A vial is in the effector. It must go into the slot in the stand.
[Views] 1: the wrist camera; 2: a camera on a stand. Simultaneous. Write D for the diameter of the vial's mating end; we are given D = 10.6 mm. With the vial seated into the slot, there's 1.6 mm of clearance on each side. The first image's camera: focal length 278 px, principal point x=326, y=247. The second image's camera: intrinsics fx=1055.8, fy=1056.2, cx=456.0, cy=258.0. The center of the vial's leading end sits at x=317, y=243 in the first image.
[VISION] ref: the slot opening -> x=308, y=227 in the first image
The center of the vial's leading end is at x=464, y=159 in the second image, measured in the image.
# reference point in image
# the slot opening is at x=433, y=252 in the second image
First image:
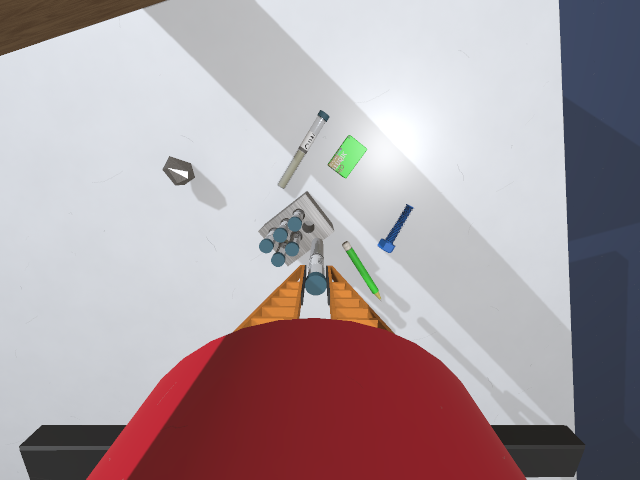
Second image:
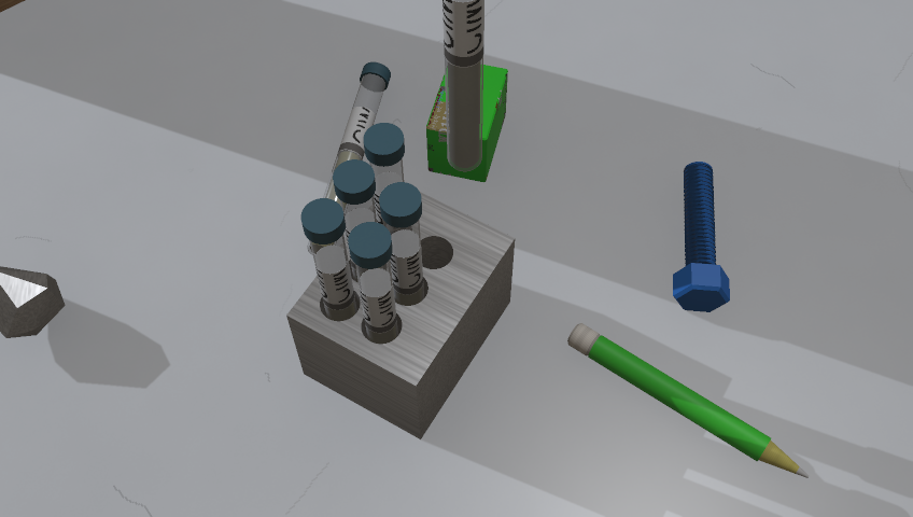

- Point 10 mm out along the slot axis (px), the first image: x=308, y=229
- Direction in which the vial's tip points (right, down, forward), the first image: [-0.02, -0.28, 0.96]
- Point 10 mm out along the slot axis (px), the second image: x=433, y=236
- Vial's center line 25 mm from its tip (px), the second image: x=464, y=106
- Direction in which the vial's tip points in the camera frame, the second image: [0.01, 0.53, 0.85]
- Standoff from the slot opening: 53.6 mm
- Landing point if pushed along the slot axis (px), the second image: x=464, y=251
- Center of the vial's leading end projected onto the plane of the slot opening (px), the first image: x=317, y=230
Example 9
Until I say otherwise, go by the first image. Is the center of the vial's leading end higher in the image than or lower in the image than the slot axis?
Lower
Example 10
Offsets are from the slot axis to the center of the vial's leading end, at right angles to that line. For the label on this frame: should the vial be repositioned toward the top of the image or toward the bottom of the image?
Top
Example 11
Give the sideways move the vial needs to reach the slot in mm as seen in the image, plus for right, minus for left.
-10.1 mm
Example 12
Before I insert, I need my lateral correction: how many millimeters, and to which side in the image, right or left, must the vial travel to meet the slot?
10.1 mm, left
